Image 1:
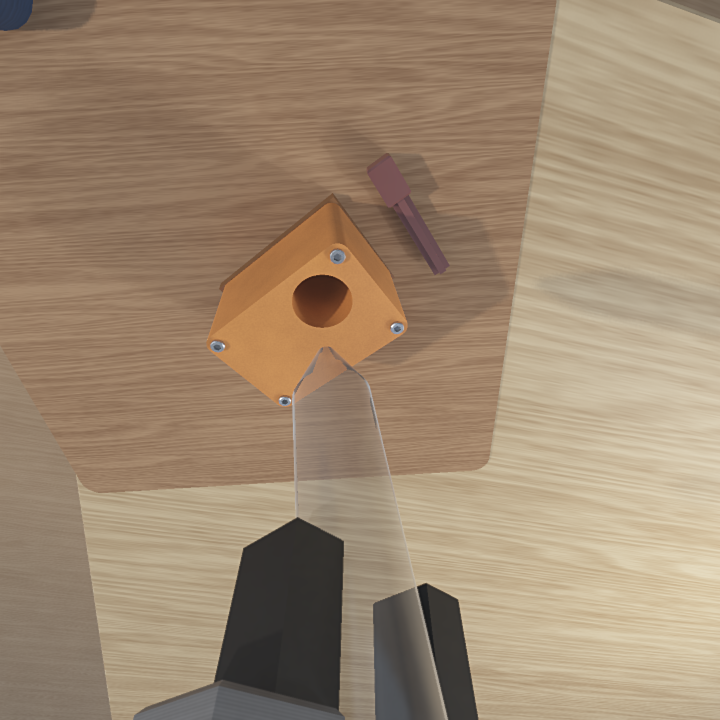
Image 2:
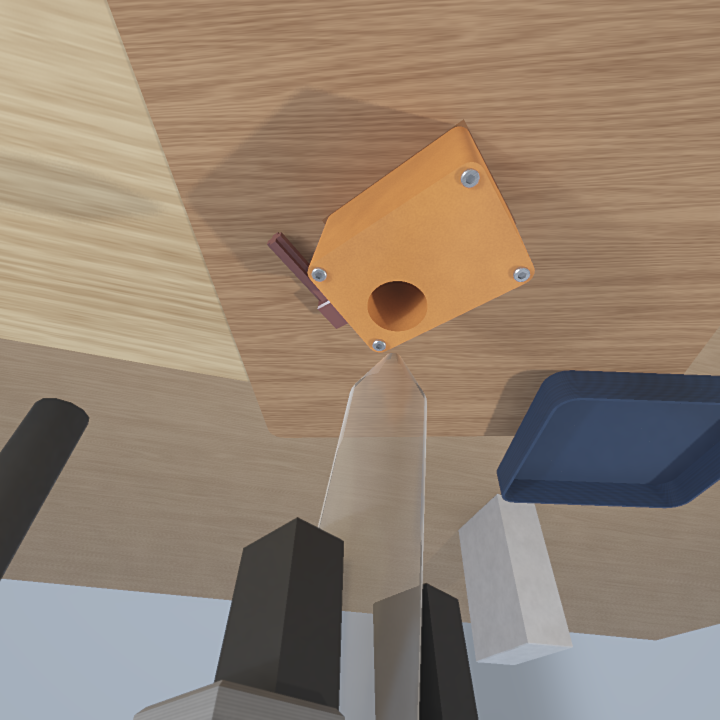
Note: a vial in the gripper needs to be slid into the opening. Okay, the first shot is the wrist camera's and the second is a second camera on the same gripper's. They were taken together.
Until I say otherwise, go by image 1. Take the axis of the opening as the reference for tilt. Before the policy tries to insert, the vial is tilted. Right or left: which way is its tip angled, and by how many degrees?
Left, 3 degrees

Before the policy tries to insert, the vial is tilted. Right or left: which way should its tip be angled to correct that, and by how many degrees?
Right, 3 degrees

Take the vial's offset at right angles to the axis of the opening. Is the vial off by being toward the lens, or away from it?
Away from the lens, 0.8 mm.

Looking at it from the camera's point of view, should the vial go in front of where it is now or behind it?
front

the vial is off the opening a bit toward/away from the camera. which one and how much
away, 0.8 mm

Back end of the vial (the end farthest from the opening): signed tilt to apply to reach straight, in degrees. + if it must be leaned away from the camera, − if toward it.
-3°

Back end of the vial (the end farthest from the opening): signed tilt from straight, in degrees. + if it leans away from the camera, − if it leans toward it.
3°

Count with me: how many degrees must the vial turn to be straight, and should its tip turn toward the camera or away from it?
3 degrees, away from the camera.
